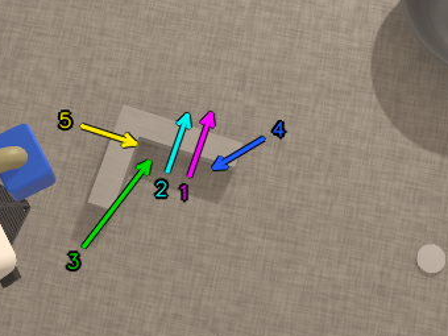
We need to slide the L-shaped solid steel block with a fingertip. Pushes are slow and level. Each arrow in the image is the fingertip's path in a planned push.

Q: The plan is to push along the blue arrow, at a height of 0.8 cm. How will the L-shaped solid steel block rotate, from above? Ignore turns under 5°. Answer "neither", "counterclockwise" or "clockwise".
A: clockwise
